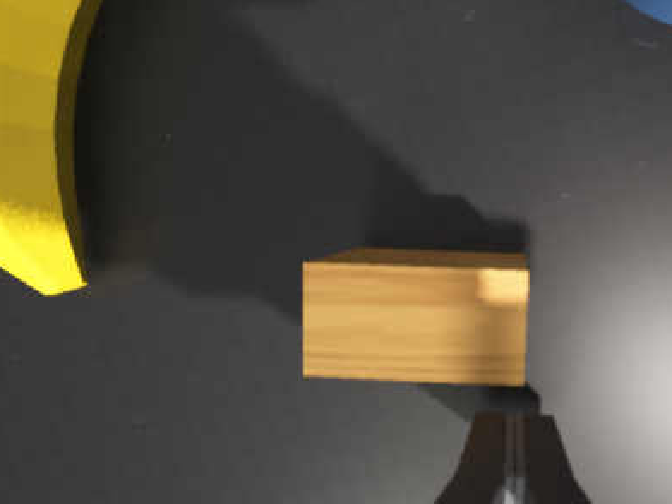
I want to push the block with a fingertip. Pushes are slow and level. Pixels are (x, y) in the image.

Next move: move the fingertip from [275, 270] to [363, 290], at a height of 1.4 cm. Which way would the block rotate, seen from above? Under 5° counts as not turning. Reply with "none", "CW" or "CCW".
none
